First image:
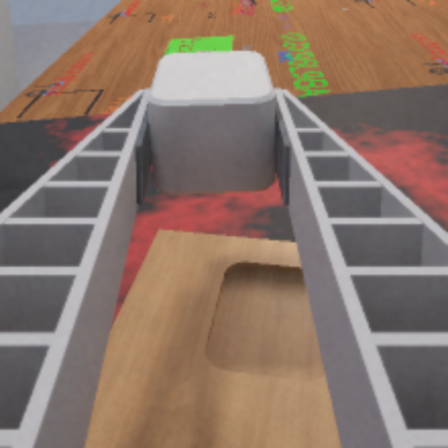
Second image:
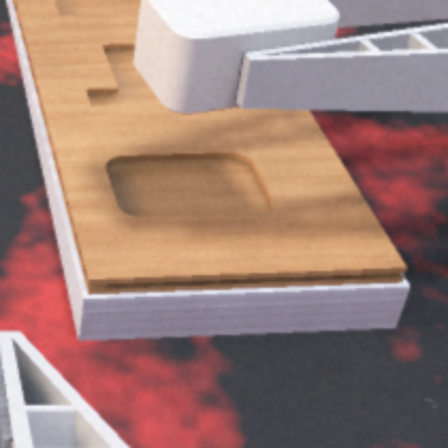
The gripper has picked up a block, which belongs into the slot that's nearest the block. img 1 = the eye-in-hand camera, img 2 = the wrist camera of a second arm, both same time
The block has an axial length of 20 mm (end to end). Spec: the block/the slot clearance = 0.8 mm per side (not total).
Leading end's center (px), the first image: (214, 155)
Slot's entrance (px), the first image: (272, 313)
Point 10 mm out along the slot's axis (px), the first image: (273, 276)
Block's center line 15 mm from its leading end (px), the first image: (212, 94)
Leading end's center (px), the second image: (225, 77)
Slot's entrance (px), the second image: (187, 183)
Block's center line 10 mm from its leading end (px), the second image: (232, 39)
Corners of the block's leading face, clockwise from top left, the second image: (131, 59), (274, 42), (324, 96), (172, 116)
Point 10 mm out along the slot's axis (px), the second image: (192, 151)
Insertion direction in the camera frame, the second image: [-0.01, 0.82, 0.57]
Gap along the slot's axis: 39.7 mm
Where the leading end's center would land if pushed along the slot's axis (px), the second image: (202, 216)
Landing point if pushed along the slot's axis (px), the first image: (214, 307)
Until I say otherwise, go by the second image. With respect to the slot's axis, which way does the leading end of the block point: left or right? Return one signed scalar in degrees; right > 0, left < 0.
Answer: -1
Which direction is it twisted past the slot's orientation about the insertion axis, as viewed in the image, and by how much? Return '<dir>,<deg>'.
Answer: counterclockwise,10
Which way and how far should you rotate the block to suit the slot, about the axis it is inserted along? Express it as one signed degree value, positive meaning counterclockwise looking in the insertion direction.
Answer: -10°
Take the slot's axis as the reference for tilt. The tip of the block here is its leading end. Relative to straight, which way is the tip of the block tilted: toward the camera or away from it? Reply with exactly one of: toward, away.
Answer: away
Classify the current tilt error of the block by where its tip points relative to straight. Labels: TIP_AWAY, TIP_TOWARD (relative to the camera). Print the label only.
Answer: TIP_AWAY
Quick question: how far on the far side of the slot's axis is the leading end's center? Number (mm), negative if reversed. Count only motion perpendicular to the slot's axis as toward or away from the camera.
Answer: -13.4
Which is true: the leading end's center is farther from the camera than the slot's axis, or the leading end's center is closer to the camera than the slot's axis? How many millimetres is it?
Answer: 13.4 mm closer
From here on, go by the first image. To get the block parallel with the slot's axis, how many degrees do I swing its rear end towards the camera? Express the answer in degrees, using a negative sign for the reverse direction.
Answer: 0
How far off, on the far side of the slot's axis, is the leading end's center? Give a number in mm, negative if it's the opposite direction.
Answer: +1.4
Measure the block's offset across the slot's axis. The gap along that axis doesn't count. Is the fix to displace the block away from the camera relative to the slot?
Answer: No
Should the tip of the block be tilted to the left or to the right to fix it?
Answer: The tip should be tilted to the left.
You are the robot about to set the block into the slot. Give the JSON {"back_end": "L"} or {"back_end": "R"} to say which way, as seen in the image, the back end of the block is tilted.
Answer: {"back_end": "L"}
